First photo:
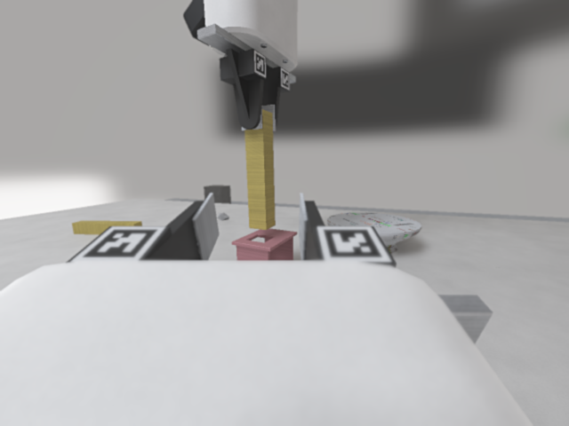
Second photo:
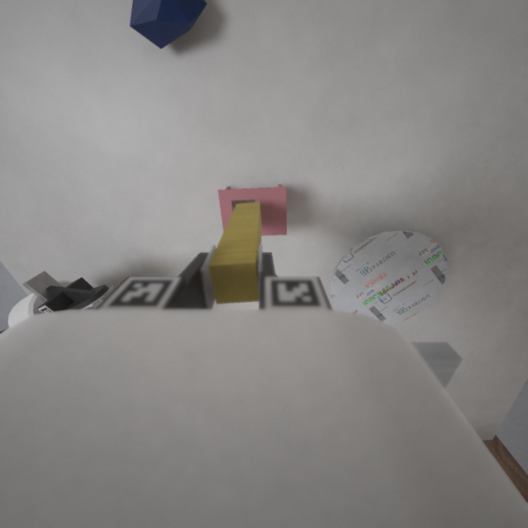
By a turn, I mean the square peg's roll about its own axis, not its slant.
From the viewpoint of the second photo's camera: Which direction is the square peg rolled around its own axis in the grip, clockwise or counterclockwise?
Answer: counterclockwise
